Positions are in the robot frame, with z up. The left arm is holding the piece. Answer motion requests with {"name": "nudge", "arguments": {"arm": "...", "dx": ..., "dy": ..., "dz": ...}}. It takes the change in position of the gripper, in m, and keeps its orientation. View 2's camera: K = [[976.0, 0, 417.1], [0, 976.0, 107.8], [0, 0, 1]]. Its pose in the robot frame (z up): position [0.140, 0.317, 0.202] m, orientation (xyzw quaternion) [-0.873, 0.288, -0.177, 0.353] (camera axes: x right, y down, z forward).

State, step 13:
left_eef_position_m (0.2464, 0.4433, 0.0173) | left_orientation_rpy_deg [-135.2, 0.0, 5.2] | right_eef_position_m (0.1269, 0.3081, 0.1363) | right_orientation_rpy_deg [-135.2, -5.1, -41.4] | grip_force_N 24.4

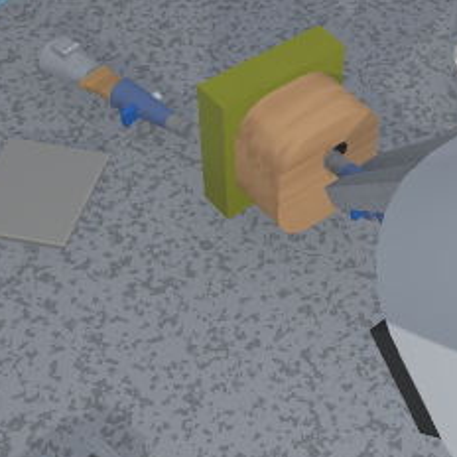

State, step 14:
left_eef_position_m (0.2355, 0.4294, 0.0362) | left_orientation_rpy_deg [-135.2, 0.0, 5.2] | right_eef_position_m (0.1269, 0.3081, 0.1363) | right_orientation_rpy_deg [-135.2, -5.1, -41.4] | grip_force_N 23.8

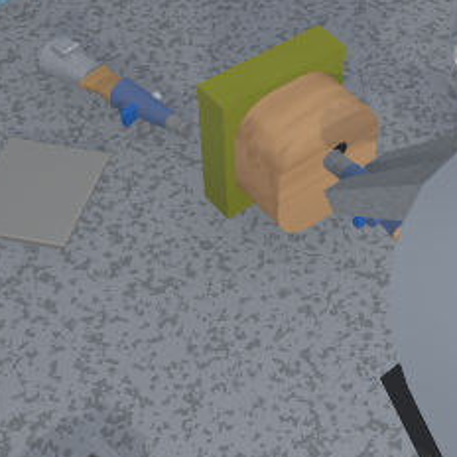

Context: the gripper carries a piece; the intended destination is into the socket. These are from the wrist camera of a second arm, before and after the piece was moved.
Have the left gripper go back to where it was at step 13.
{"name": "nudge", "arguments": {"arm": "left", "dx": 0.0109, "dy": 0.0139, "dz": -0.0189}}
